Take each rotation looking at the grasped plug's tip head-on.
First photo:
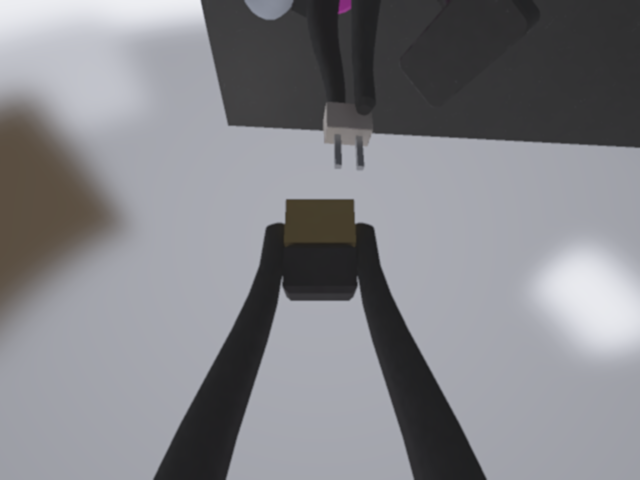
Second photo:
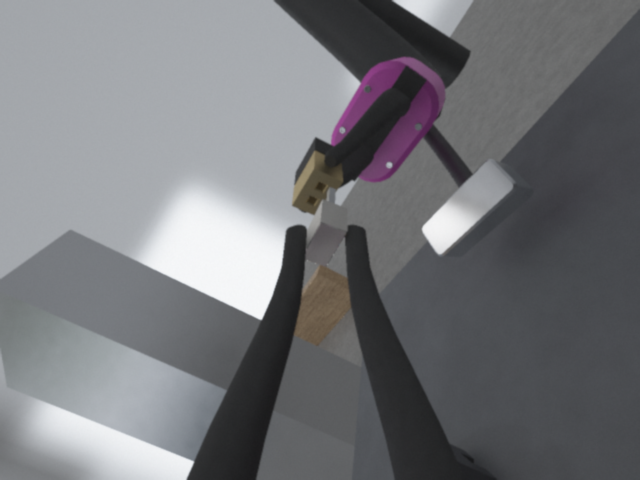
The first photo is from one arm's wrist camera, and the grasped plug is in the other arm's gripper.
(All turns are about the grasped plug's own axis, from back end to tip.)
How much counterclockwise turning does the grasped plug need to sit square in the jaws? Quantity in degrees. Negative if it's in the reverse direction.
-23
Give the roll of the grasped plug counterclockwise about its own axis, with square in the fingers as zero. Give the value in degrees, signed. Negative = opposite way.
23
